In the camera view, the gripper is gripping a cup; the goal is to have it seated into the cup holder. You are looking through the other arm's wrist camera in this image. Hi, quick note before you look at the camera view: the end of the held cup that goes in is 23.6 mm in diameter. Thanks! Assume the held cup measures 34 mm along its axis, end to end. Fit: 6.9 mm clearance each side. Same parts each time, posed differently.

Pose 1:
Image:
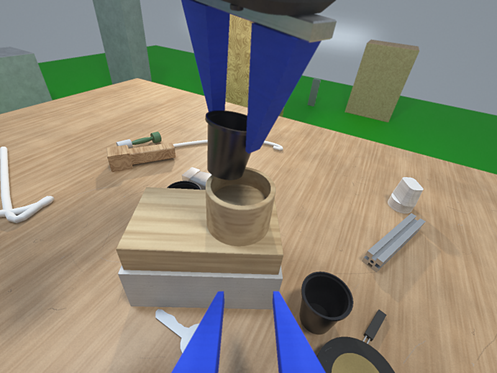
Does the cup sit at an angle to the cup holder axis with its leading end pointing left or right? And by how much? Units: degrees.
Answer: 8° left
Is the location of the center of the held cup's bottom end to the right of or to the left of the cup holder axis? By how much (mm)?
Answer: 10.5 mm left
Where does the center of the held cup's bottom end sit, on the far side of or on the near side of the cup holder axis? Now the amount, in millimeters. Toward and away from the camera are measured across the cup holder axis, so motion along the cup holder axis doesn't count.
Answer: 12.5 mm to the far side
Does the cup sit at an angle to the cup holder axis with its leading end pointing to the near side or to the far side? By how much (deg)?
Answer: 5° to the near side
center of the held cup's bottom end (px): [225, 170]

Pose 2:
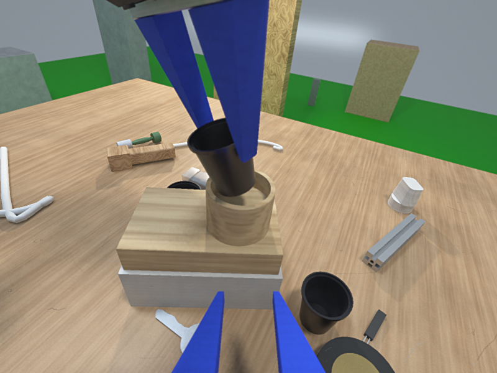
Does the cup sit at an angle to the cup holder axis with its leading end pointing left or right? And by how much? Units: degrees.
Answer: 17° right
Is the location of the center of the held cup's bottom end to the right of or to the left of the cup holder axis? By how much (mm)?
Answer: 3.1 mm left
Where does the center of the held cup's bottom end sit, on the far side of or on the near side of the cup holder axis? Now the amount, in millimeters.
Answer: 5.2 mm to the near side
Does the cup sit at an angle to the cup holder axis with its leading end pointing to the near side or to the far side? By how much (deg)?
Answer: 2° to the far side
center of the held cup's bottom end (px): [236, 183]

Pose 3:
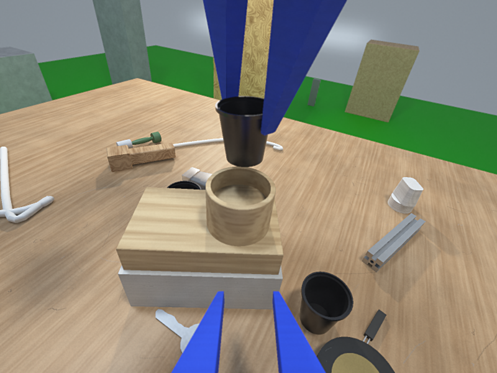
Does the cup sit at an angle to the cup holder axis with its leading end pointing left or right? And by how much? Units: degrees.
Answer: 3° right
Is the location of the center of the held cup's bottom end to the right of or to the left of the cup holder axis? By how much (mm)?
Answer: 1.0 mm right
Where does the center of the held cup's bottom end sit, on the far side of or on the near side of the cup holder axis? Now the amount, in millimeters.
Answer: 15.3 mm to the far side
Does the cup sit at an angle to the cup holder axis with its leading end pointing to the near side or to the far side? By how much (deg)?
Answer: 2° to the near side
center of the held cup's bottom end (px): [244, 157]
